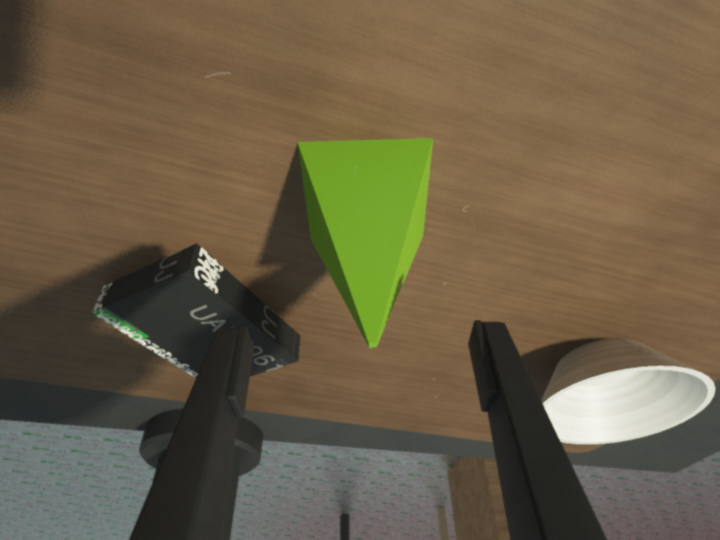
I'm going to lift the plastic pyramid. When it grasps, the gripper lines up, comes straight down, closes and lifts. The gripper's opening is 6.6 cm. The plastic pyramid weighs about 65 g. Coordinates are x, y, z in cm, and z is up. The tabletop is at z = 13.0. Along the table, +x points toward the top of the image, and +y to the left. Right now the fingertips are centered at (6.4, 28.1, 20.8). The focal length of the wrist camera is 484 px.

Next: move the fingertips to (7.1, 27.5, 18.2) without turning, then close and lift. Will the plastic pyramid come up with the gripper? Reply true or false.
false

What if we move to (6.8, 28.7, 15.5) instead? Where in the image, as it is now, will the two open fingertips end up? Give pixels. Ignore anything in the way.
(251, 210) and (430, 206)

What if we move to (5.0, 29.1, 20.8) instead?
(224, 361) and (430, 356)
